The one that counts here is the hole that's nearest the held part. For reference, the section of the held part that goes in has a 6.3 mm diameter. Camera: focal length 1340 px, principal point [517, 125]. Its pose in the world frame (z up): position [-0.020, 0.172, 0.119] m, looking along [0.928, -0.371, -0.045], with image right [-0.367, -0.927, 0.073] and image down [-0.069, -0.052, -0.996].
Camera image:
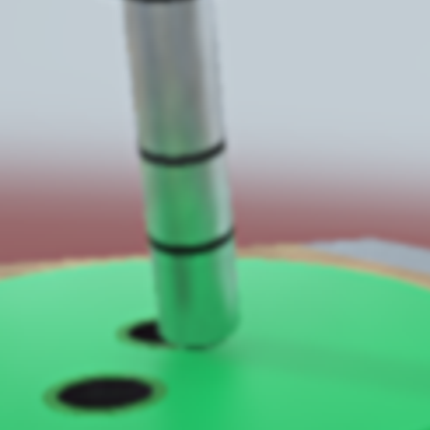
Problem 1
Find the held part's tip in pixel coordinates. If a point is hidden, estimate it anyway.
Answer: [201, 333]

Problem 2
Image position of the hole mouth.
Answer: [169, 331]

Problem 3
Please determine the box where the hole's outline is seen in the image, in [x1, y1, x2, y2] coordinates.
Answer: [126, 319, 211, 345]

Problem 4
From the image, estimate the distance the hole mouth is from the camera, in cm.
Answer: 11.4 cm

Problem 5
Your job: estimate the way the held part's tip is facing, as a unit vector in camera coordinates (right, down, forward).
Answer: [-0.02, 0.90, 0.43]

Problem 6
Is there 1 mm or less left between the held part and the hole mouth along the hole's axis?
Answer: Yes

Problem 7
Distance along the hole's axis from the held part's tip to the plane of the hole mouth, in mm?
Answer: 0.8 mm

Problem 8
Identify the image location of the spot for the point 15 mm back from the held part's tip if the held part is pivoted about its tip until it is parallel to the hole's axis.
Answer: [202, 148]

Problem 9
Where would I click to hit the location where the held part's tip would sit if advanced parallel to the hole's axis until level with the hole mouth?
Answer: [201, 342]

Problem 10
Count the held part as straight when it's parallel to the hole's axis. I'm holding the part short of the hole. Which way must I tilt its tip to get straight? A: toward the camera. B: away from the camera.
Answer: A

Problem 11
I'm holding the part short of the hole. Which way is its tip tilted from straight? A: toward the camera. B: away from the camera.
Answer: B

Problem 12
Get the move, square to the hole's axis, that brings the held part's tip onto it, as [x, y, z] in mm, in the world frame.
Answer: [3.2, 2.1, 0.2]

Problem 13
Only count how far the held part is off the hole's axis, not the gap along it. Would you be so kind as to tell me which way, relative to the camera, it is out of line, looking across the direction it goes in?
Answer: Toward the camera

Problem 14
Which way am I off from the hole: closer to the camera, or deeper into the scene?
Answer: Closer to the camera.

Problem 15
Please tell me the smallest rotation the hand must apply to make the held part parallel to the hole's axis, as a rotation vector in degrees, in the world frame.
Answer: [7, 14, 0]

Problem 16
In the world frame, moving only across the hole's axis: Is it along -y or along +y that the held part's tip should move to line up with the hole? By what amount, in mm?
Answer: 2.1 mm +y

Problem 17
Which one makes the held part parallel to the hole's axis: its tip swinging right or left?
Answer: Left

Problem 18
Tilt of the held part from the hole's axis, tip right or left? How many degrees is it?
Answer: 5° right
